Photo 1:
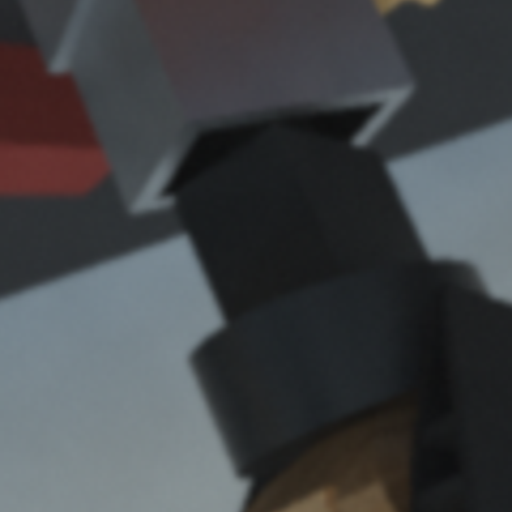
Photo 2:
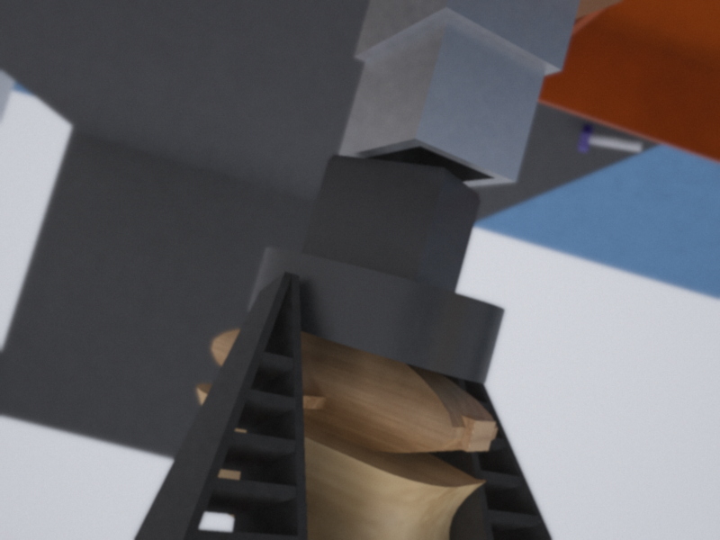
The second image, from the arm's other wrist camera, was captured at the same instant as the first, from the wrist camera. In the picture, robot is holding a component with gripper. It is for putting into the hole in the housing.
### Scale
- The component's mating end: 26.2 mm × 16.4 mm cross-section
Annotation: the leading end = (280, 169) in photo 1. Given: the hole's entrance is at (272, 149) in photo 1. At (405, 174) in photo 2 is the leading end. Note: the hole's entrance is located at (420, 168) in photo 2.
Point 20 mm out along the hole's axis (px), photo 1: (336, 293)
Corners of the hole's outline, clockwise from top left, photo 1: (199, 130), (389, 100), (331, 165), (154, 200)
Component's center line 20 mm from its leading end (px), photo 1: (344, 310)
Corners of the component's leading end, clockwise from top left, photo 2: (333, 154), (444, 167), (478, 193), (374, 179)
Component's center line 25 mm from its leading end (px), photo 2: (371, 296)
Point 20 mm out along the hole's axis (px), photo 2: (393, 266)
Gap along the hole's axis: 1.8 mm
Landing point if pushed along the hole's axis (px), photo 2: (408, 165)
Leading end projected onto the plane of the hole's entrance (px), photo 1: (274, 156)
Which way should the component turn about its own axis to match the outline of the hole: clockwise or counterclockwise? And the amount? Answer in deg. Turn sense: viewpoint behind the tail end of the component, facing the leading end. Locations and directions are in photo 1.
30° counterclockwise
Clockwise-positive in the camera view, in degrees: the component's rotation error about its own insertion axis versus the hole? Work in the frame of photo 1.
30°
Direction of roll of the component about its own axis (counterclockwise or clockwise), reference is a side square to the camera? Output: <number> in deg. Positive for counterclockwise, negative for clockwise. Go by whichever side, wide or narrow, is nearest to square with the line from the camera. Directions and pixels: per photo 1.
26
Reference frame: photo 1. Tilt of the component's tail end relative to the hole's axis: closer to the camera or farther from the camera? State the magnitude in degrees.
0°
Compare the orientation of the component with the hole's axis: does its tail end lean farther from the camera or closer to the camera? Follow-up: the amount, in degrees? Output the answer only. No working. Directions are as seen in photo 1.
0°
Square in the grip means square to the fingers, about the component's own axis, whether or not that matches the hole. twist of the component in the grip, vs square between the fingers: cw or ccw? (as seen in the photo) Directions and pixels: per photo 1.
cw
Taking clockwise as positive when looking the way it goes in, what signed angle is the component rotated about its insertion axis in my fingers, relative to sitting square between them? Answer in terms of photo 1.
26°
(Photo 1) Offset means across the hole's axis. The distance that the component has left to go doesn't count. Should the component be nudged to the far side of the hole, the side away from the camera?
No
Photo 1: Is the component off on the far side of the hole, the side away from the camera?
Yes
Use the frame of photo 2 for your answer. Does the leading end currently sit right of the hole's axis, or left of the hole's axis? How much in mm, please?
2.5 mm left
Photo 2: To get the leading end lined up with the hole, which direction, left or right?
Right
